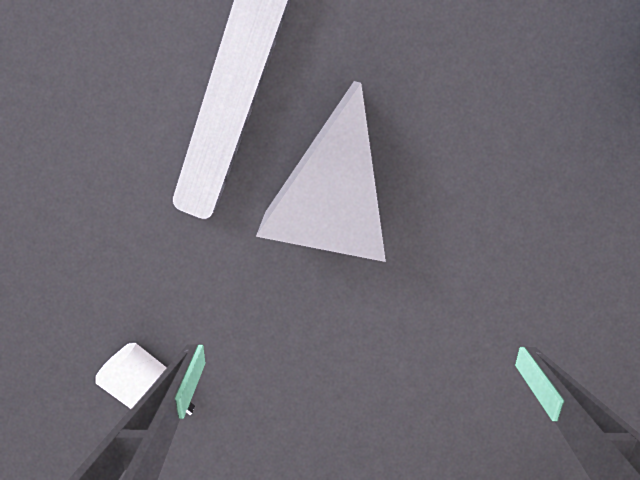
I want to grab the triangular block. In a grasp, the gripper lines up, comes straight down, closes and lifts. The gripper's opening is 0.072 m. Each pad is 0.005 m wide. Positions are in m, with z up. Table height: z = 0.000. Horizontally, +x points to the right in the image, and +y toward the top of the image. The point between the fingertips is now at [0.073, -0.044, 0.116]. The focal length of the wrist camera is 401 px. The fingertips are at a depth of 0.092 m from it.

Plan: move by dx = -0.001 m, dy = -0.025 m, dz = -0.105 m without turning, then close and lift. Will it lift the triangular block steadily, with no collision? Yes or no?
No

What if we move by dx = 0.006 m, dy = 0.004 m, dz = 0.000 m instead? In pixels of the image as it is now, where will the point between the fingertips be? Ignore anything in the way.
[389, 340]

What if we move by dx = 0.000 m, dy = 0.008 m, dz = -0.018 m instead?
[355, 284]

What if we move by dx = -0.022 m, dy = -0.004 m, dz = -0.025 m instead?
[277, 308]

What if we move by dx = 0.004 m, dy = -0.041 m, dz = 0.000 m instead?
[370, 476]
